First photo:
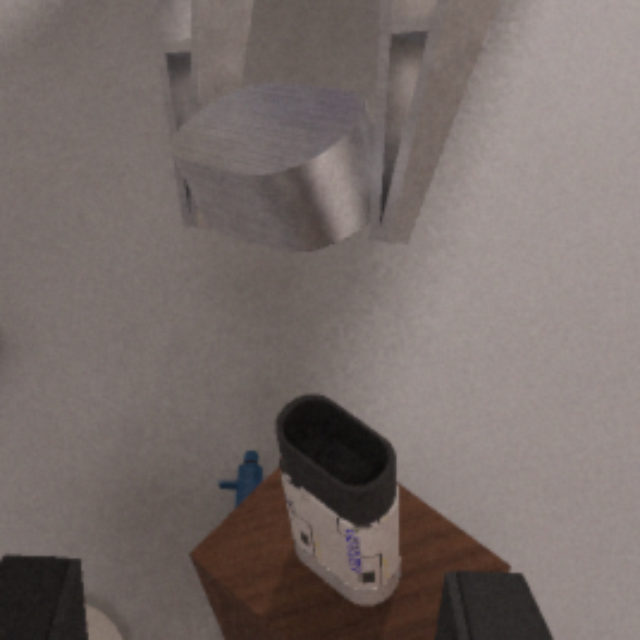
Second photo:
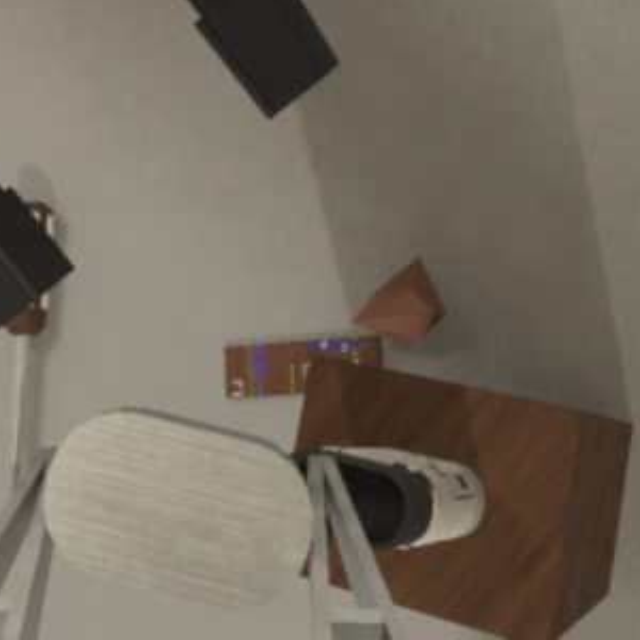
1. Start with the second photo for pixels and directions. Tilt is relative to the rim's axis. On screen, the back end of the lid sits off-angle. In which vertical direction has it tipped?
Down

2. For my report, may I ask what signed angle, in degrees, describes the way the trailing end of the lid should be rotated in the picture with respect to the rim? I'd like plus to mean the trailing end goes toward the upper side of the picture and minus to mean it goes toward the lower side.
+7°

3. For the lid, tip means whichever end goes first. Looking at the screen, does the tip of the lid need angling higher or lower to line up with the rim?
Lower

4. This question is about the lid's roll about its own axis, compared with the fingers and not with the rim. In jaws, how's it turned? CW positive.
+12°

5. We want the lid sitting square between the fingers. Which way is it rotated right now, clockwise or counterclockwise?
Right now it's rotated clockwise, by 12°.

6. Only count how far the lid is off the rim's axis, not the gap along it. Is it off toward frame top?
Yes

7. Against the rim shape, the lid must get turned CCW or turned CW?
CCW

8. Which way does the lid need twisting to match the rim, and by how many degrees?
Counterclockwise, 2°

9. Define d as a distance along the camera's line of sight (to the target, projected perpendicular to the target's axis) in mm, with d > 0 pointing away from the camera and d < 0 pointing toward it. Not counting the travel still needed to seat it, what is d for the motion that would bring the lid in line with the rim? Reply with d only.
1

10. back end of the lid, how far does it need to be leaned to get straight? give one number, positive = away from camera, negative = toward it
+21°

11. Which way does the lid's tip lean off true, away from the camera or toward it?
Away

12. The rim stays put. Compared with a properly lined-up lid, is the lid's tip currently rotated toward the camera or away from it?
The tip is rotated 21° away from the camera.
